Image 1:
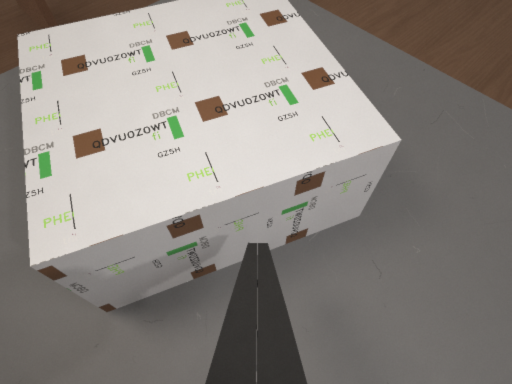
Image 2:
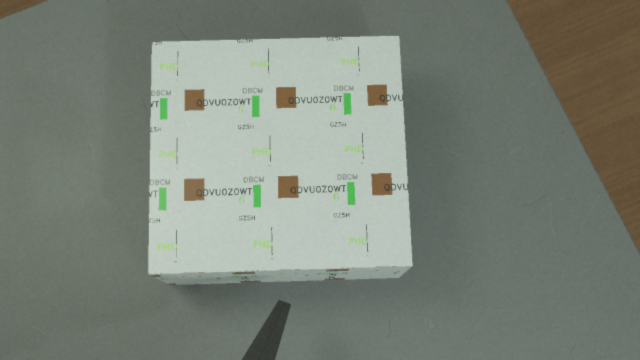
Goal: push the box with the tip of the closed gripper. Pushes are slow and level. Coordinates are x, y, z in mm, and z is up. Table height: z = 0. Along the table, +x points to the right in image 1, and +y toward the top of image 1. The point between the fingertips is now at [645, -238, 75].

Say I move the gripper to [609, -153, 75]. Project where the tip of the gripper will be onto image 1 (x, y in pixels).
[203, 132]

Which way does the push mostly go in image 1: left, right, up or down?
up

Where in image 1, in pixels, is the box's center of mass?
[197, 130]

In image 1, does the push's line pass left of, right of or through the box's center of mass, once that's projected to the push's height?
Through it

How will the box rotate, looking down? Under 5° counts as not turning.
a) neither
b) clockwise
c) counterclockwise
a
